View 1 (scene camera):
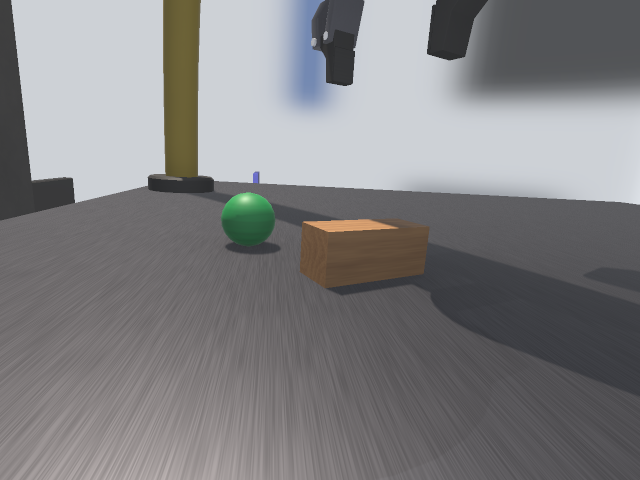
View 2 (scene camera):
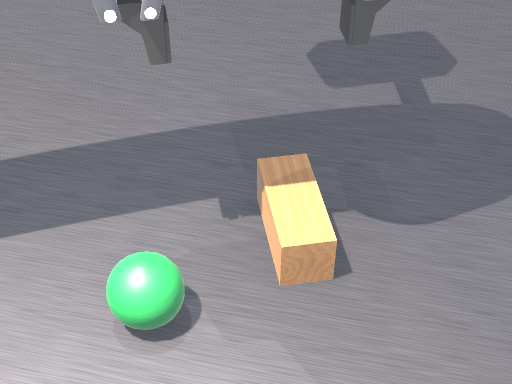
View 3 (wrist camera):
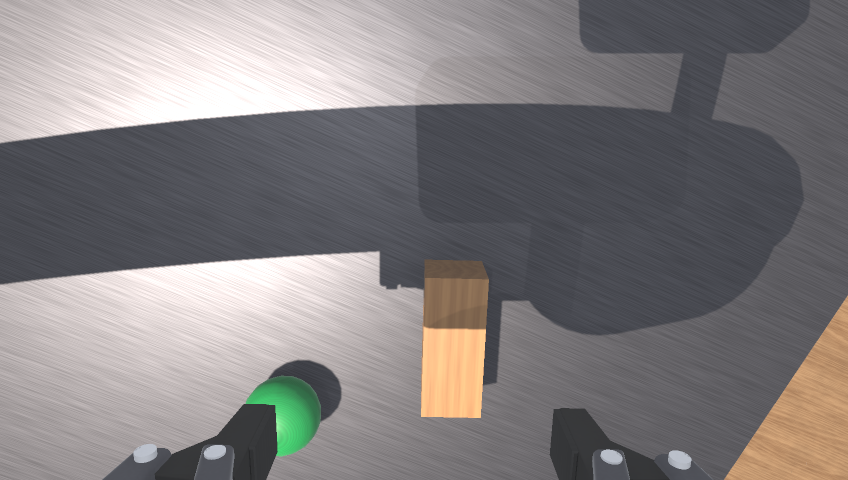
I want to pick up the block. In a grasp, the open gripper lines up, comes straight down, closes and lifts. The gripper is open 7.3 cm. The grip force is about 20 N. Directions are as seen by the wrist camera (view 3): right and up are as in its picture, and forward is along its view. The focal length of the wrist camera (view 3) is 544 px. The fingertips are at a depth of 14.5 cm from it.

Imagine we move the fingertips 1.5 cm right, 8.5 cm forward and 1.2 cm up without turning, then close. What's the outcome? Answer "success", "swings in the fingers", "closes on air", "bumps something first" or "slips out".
success

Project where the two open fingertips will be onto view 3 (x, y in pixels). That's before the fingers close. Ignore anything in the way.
(366, 329) and (539, 332)

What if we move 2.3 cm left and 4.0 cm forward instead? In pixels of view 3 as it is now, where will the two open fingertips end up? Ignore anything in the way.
(242, 387) and (457, 389)

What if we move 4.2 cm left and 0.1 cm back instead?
(117, 429) and (393, 432)

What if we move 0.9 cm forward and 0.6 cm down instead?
(284, 437) and (542, 440)

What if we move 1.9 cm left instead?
(205, 428) and (479, 431)
